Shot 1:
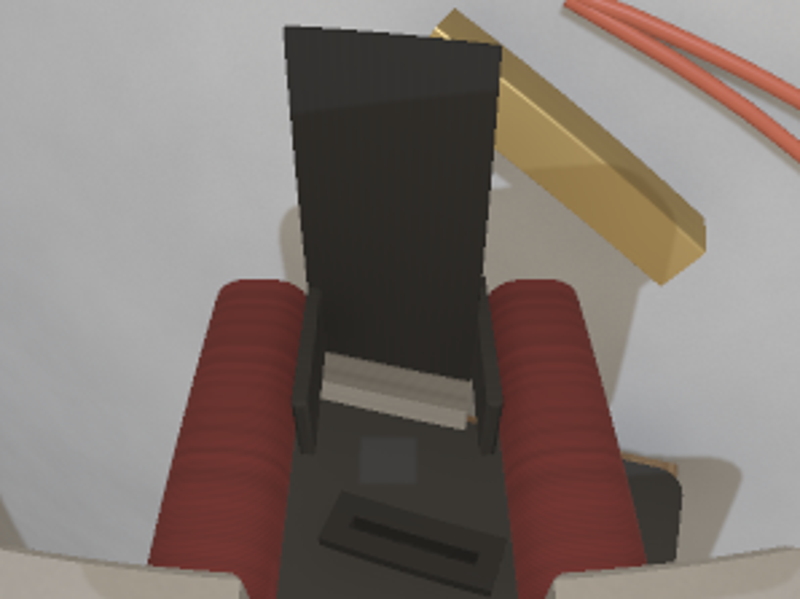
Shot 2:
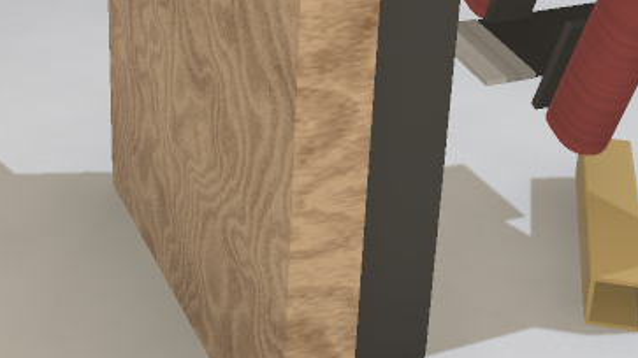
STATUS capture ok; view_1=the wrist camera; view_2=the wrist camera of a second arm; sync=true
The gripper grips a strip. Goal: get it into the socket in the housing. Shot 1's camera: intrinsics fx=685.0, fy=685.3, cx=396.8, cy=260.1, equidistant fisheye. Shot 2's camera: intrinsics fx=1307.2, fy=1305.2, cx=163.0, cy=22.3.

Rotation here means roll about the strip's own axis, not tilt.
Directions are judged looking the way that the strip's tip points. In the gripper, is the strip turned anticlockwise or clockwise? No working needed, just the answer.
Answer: Clockwise
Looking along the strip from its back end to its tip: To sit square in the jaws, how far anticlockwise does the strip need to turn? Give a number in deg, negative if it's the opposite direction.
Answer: 16
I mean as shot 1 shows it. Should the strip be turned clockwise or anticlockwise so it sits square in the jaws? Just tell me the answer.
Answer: Anticlockwise
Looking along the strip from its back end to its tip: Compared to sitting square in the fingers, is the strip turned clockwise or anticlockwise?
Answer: Clockwise
